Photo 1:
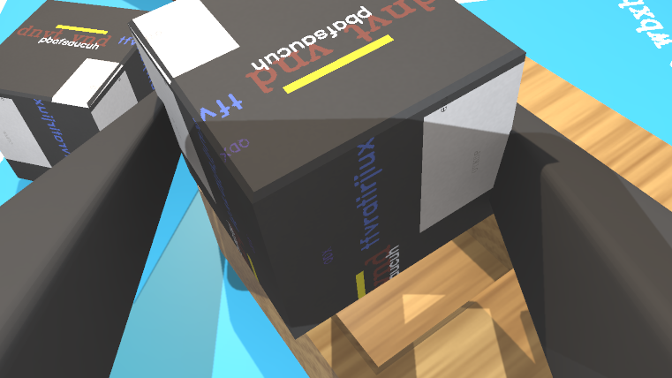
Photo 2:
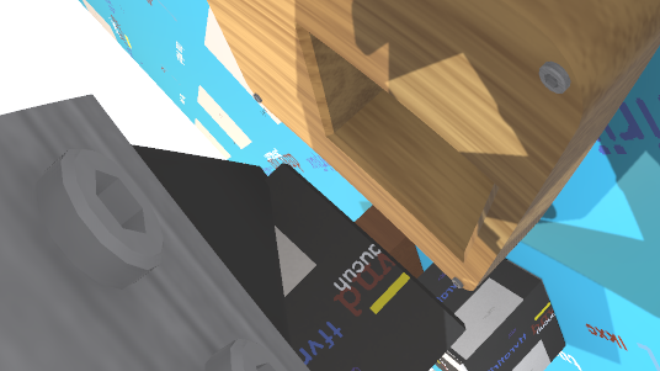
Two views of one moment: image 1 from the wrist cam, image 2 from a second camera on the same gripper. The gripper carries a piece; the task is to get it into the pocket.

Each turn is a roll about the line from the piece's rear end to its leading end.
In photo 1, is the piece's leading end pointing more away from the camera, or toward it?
away

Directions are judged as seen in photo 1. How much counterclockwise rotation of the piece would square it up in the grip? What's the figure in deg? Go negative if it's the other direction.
-31.8
